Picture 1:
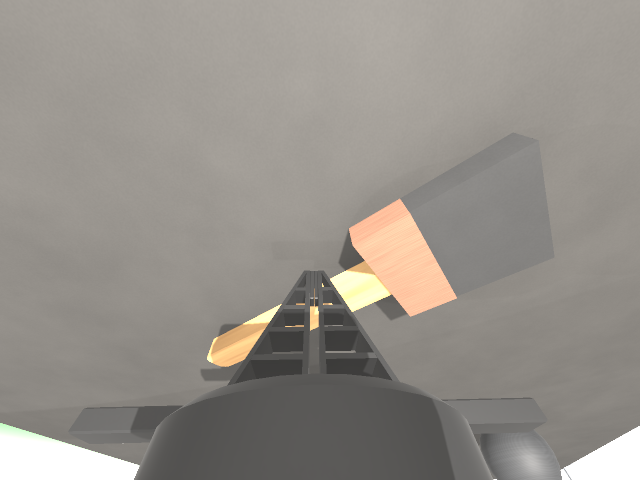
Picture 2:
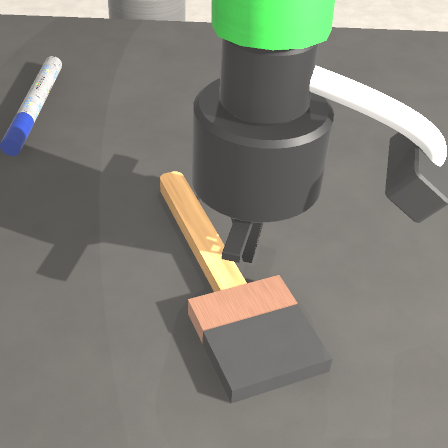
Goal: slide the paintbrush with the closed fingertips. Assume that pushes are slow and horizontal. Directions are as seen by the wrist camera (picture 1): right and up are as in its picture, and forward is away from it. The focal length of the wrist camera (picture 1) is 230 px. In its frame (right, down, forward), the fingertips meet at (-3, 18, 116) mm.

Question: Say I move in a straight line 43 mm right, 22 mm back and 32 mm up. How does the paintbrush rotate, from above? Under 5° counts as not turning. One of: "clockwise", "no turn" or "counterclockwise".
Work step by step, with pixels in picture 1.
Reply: The push goes from (313, 274) to (418, 205).
In picture 1, it goes mostly right.
The center of mass is at (380, 276).
The push's line passes above the center of mass.
Pushing right, above the center of mass, turns it clockwise.
Answer: clockwise
